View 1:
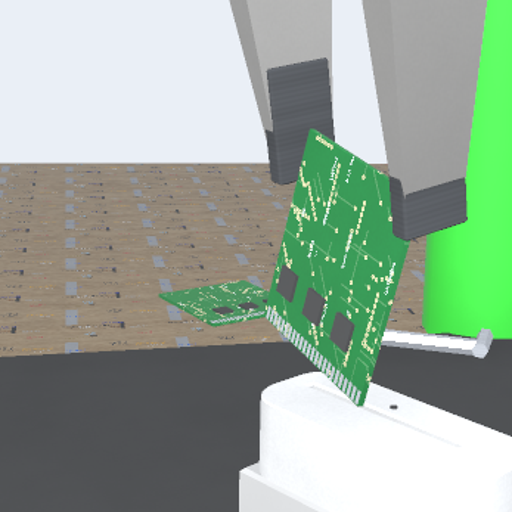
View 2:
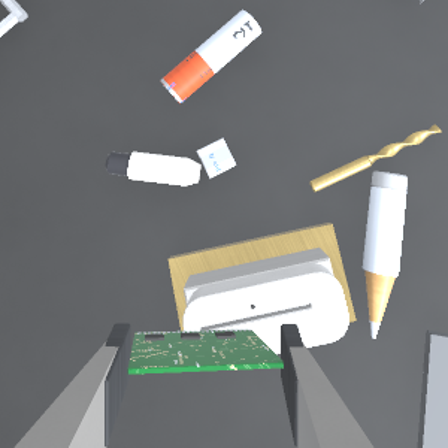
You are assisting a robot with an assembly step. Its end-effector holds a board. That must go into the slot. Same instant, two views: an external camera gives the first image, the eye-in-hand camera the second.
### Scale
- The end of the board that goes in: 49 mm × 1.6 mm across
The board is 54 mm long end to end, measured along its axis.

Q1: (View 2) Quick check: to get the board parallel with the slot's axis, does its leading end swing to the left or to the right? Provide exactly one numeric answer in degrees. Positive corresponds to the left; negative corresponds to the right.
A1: -9
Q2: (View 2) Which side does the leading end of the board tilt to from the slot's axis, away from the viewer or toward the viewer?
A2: Away
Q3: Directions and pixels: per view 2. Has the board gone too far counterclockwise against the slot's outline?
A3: No
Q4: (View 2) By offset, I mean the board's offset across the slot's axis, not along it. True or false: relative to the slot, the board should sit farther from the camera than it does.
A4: False
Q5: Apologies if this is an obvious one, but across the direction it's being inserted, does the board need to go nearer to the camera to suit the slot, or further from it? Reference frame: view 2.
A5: nearer
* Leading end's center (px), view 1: (310, 358)
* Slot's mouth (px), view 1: (381, 412)
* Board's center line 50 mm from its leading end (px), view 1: (358, 177)
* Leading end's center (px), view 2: (193, 332)
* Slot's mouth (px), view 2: (255, 317)
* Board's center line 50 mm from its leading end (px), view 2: (206, 364)
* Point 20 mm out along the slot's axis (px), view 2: (256, 333)
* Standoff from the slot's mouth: 6.1 mm
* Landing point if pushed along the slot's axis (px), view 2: (195, 327)
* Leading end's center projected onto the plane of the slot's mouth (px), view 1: (309, 381)
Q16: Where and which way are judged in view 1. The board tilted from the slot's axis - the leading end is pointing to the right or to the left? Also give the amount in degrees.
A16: Left, 12°
